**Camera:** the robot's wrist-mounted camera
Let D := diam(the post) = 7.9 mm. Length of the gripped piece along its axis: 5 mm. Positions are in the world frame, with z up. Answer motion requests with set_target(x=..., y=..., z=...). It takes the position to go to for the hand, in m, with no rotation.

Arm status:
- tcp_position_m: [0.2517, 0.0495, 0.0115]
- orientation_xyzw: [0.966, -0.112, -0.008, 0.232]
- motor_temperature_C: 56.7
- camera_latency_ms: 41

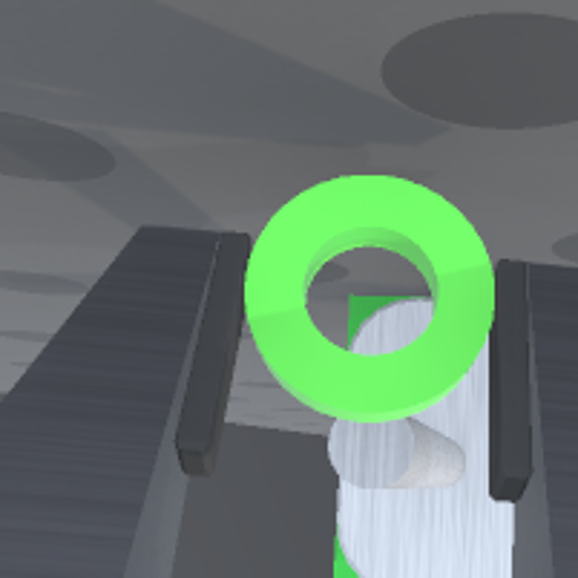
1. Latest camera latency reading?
41 ms
